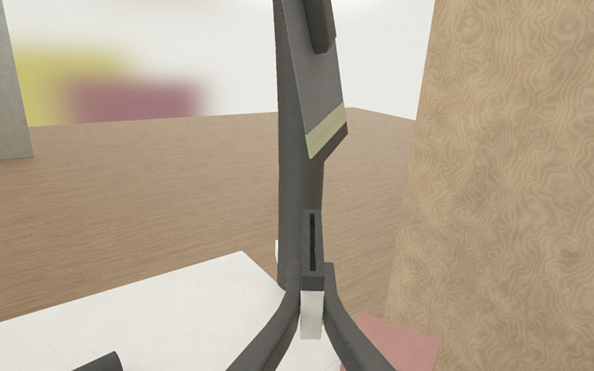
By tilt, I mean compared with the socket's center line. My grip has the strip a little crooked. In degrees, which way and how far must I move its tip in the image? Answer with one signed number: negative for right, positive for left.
11°
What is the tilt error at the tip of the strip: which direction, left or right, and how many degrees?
Right, 11°
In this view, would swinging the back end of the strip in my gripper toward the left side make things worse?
Yes
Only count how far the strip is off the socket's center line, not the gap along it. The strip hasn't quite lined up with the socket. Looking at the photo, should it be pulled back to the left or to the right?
It should be pulled back to the left.
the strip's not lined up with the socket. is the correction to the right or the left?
to the left
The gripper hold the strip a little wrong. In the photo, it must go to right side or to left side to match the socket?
Left side
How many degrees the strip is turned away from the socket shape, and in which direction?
22° clockwise
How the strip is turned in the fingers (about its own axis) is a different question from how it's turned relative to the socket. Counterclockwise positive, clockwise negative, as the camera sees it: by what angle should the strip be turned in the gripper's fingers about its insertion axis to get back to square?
5°
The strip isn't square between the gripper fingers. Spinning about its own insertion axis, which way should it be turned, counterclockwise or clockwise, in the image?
counterclockwise
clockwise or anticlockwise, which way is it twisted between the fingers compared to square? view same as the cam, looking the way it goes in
clockwise
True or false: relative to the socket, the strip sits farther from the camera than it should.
True
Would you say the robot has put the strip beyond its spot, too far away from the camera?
Yes
